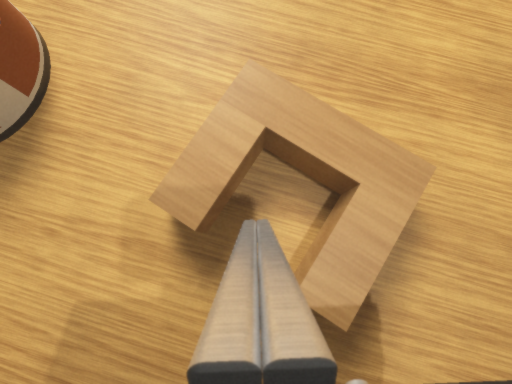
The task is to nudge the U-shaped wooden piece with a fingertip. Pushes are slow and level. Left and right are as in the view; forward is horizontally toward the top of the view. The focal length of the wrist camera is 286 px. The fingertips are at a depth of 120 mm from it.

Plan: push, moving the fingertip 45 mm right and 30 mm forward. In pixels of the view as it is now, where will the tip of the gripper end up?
[359, 166]

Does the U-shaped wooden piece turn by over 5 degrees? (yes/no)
yes

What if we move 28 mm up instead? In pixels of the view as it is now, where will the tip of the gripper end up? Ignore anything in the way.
[256, 233]
